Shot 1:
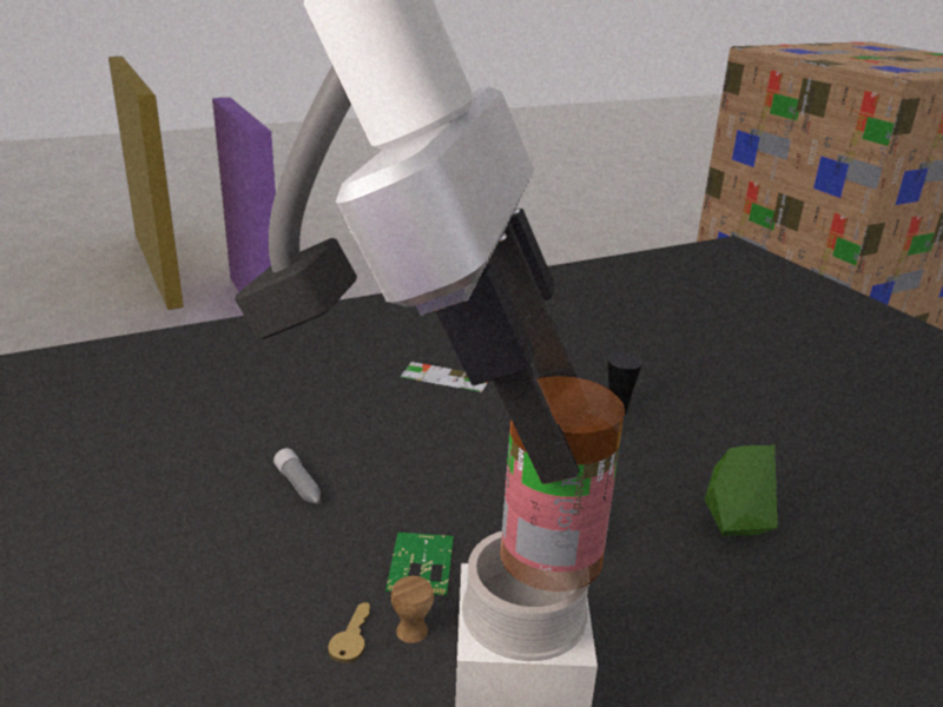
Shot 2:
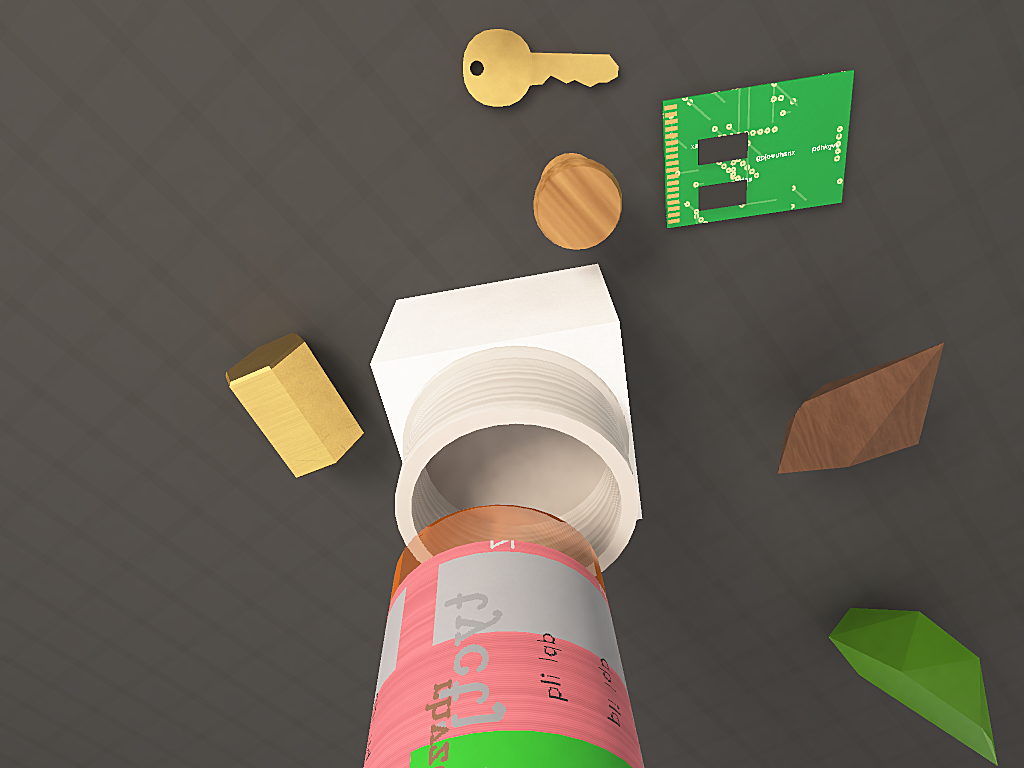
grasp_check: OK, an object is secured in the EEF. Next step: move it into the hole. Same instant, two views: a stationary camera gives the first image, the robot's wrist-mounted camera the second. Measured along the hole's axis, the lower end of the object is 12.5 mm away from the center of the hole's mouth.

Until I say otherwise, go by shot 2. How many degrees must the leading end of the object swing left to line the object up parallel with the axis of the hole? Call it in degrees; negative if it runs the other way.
-2
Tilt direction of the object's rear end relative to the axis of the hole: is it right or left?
right
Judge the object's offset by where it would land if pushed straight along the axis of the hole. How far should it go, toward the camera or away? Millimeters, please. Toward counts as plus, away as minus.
+11.1 mm
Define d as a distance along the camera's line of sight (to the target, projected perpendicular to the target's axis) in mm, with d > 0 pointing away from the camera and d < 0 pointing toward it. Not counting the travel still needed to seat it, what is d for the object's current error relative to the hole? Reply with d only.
11.1
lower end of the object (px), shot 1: (550, 559)
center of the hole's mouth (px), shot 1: (528, 568)
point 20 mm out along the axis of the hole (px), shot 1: (531, 538)
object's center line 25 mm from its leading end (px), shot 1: (555, 519)
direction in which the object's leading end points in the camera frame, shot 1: [-0.05, 0.91, 0.42]
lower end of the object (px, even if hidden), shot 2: (497, 579)
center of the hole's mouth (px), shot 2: (516, 512)
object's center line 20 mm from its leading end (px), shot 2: (499, 646)
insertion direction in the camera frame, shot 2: [0.01, -0.48, 0.88]
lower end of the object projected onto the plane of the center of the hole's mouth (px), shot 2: (498, 545)
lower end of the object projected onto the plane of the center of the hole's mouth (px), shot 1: (548, 578)
